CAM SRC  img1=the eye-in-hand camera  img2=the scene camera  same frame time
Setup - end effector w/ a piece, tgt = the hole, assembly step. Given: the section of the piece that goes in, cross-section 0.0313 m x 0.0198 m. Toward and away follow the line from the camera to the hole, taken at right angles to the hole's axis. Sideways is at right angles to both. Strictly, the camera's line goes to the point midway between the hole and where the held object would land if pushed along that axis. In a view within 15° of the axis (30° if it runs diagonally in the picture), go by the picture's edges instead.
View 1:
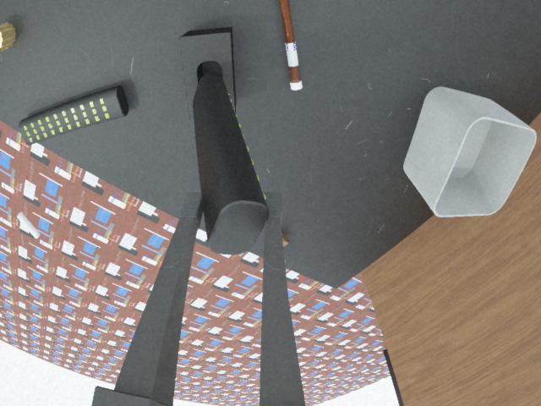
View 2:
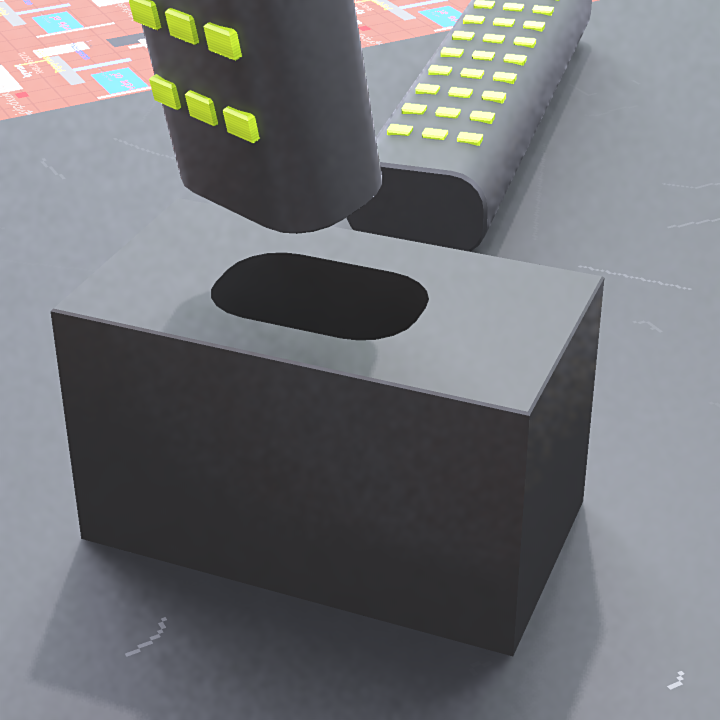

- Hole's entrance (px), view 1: (210, 80)
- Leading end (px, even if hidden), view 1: (208, 93)
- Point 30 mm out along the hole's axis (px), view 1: (206, 91)
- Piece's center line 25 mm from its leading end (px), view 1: (211, 107)
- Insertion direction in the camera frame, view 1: [-0.10, -0.63, 0.77]
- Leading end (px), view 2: (280, 180)
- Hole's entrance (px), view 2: (319, 294)
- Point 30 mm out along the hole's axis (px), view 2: (315, 104)
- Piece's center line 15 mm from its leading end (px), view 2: (261, 88)
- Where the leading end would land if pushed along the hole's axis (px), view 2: (284, 286)
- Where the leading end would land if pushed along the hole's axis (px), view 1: (210, 86)
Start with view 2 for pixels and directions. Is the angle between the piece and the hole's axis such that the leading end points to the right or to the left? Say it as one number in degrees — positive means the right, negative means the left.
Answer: 8
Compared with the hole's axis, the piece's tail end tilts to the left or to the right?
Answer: Left
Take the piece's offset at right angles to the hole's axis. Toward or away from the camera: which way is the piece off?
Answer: Away from the camera
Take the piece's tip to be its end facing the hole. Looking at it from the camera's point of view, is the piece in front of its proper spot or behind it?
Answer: behind
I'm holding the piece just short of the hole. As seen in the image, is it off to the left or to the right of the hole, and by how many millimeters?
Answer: To the left, 5 mm
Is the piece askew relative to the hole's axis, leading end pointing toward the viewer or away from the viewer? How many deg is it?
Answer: Away, 6°
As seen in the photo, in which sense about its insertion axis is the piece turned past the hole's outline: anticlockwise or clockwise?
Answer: clockwise
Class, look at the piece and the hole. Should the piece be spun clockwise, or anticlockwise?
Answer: anticlockwise
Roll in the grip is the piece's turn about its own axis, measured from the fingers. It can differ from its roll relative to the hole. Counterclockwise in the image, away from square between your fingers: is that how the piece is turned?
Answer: No
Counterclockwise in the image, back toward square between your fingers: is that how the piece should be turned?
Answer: Yes
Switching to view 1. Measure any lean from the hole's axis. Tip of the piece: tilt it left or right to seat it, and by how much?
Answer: Right by 10°
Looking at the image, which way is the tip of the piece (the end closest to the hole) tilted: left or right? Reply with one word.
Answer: left
